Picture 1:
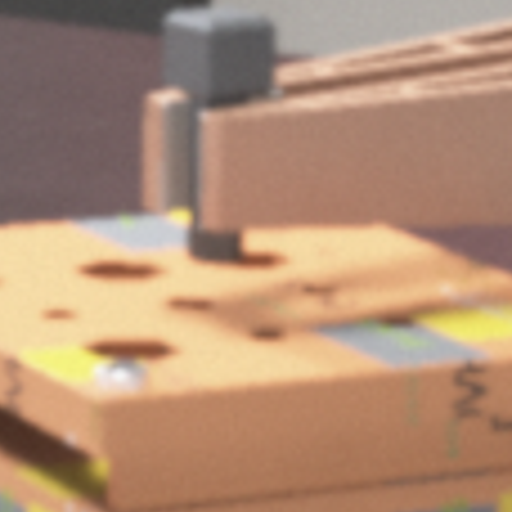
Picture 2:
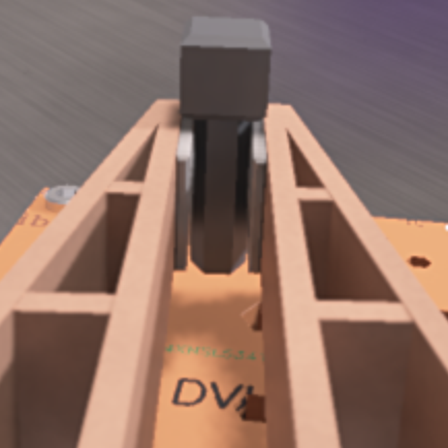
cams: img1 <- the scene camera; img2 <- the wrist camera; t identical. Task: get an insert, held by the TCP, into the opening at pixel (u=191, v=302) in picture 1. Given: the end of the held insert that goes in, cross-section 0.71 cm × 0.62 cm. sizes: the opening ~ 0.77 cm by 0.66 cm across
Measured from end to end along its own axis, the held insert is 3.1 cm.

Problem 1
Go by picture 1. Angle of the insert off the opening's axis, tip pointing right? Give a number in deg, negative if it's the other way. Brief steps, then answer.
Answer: Tip at [215, 261]
30 mm back along its center line: [219, 21]
If it were straight, that would be at [219, 21]
The difference has a component of 0.0 px right
At about 8.15 px/mm, that's 0.0 / 8.15 = 0.0 mm
Its rear end leans asin(0.0 / 30) = 0° that way
So: 0
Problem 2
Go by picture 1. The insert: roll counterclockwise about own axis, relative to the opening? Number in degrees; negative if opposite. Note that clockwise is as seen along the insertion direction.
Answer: 7
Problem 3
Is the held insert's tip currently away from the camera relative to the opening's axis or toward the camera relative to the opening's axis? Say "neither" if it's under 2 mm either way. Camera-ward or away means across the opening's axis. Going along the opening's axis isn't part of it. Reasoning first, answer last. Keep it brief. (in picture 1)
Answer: Picture 1: tip at [215, 261], opening at [191, 302]
Picture 2: tip at [217, 263], opening at [271, 317]
Let g be the gap along the axis, d the offset away from picture 1's camera, and s the offset to the right in picture 1
s ≈ 2.9 mm
In picture 1 it looks 5.1 mm out along the axis: 0.98 g + 0.22 d = 5.1
In picture 2 it looks -7.2 mm across the axis (right is positive): 0.86 d - 0.5 s = -7.2
Solving: g = 6.7 mm, d = -6.7 mm
So: Toward
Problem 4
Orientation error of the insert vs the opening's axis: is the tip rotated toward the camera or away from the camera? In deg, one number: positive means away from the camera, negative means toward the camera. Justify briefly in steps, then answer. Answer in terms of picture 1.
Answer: If it were straight, the insert would be seen about 78° from end-on
It's seen about 78° from end-on
Its rear end leans 78 - 78 = 0°
So: 0
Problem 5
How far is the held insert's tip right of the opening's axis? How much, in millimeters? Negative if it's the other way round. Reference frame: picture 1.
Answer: 2.9
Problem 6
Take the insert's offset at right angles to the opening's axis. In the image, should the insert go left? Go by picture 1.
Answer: Yes
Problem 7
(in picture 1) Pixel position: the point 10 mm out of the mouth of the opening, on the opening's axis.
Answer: [192, 224]
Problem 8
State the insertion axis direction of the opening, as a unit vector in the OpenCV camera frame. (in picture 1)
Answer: [-0.01, 0.99, 0.12]
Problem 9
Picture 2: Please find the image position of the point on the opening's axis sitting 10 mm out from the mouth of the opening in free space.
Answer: [275, 248]
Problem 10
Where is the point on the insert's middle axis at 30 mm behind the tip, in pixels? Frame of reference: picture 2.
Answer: [226, 34]
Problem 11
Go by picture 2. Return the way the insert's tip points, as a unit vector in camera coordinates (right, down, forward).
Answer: [-0.06, 0.93, 0.36]
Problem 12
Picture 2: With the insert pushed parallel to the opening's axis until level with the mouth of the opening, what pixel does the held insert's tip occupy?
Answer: [215, 309]
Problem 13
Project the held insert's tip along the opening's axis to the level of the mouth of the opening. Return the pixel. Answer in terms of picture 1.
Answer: [214, 314]
